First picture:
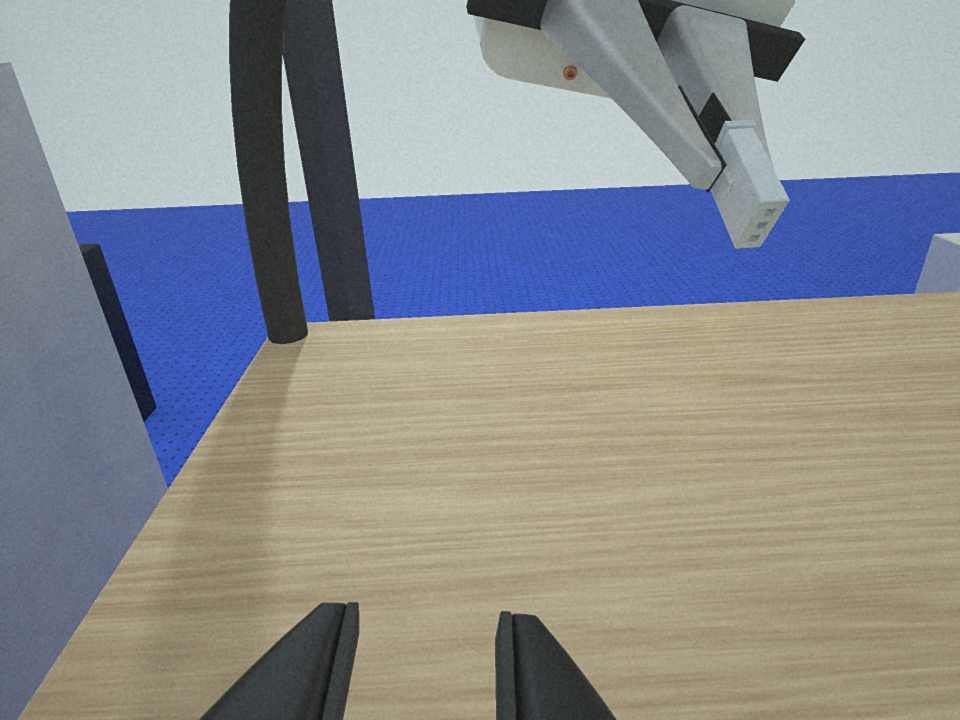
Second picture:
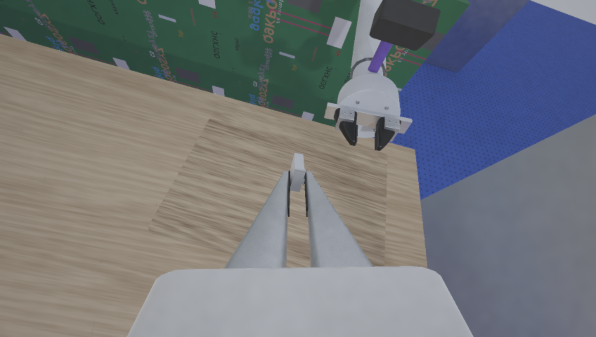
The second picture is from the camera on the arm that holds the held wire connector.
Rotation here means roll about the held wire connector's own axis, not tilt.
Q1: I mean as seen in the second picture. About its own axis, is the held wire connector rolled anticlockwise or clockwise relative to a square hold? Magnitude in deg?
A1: 14° clockwise

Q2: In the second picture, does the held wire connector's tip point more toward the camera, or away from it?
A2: away

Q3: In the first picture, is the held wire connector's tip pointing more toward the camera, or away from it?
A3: toward
